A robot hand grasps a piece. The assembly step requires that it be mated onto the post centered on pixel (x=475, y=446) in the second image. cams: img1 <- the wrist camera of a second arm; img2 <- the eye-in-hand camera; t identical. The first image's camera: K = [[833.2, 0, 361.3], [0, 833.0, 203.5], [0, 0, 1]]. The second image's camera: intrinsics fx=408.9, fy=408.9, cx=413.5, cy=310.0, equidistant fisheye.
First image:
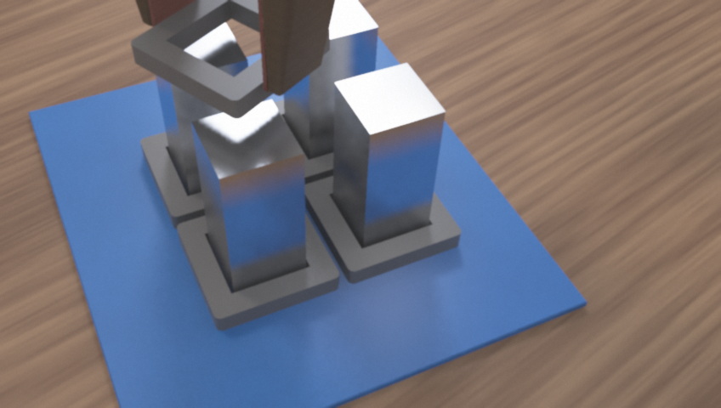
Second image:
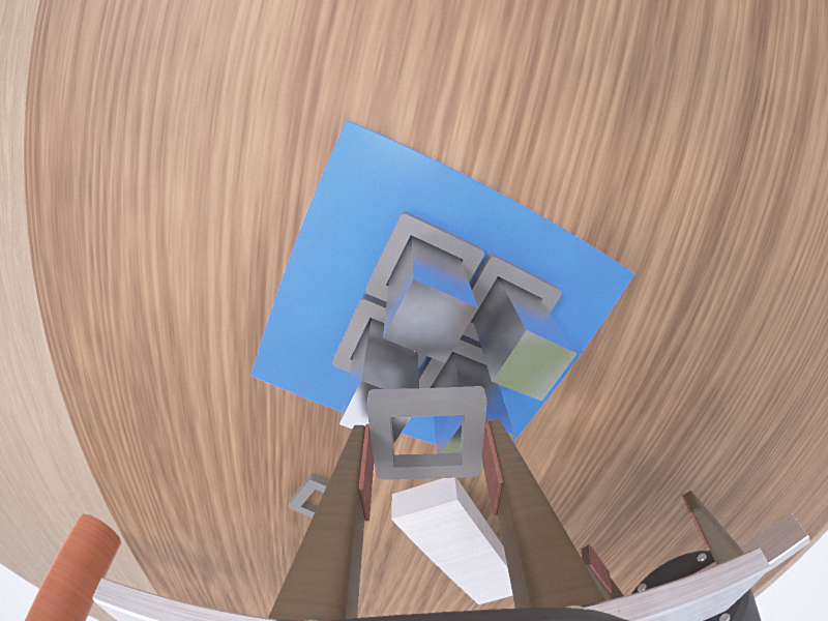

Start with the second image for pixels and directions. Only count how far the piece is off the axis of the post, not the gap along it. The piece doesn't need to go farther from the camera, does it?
Yes, it does.
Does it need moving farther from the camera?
Yes.
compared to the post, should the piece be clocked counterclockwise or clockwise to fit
clockwise
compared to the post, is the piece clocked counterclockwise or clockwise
counterclockwise
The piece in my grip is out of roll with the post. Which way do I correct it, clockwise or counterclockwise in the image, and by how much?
Clockwise, by 27.6°.
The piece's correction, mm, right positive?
13.3 mm
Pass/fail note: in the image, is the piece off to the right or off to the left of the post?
Off to the left
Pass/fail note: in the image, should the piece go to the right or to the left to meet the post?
To the right
